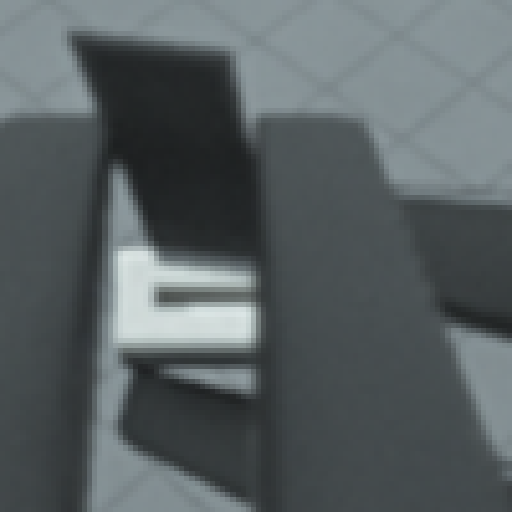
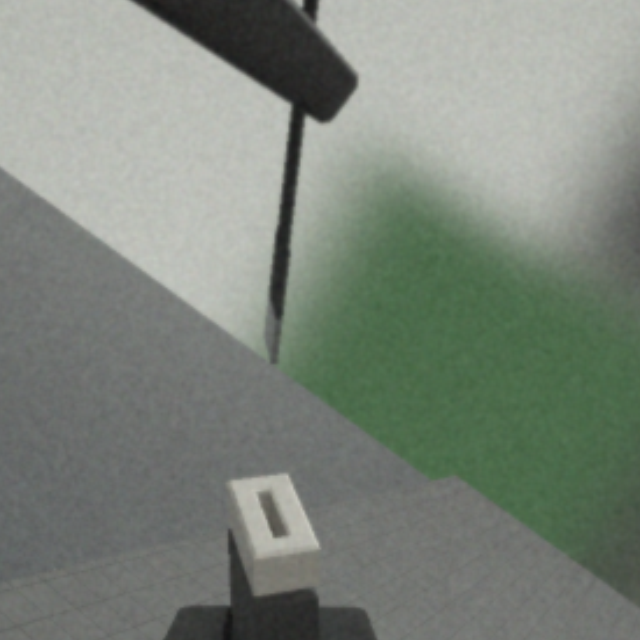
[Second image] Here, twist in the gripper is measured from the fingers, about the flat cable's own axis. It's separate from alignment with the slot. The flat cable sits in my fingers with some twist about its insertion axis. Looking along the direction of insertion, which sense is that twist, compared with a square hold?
Clockwise
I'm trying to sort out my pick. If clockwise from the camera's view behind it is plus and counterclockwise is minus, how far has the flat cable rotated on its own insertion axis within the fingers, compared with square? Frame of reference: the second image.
8.6°
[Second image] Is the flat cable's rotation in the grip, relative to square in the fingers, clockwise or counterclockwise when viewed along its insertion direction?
Clockwise
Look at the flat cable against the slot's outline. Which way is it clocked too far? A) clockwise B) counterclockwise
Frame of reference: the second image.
A
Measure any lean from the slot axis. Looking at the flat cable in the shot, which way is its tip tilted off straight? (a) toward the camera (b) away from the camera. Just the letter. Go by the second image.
a
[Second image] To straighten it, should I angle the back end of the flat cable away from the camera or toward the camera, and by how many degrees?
Toward the camera, 6.9 degrees
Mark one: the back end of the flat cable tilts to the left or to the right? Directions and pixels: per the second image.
right
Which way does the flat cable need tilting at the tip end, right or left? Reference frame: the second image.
Right
